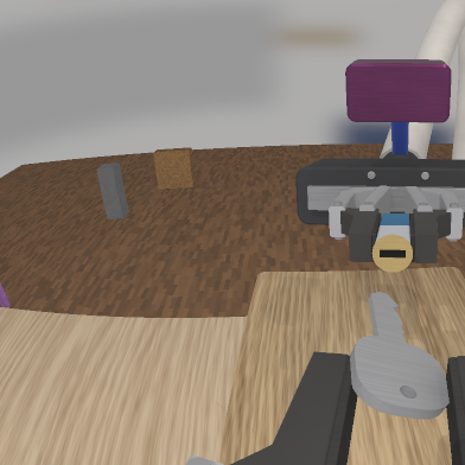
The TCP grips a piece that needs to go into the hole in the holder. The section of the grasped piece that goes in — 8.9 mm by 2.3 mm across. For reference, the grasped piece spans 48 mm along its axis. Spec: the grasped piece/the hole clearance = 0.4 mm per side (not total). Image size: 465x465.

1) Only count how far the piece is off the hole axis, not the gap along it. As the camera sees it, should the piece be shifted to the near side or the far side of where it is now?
the near side

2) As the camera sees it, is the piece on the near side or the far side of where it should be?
the far side

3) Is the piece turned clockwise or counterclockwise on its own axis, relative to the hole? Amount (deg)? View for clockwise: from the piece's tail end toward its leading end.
Clockwise, 23°

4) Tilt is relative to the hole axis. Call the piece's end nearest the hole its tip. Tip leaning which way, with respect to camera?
Toward the camera.

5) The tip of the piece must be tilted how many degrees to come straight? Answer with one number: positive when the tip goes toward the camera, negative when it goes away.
-3°

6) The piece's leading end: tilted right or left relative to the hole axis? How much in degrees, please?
Left, 10°

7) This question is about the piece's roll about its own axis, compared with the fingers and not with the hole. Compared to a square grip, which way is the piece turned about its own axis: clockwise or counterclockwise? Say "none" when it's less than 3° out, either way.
Clockwise

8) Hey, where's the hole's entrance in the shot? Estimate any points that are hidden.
(392, 253)

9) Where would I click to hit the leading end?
(382, 295)

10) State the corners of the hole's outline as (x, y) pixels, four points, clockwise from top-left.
(379, 249), (405, 250), (405, 257), (379, 257)

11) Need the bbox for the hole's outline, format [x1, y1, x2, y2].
[379, 249, 405, 257]

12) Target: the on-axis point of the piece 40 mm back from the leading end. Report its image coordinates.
(402, 386)

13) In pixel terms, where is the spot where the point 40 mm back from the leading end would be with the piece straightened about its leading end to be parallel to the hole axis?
(371, 377)

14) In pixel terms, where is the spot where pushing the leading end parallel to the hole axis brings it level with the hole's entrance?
(385, 270)
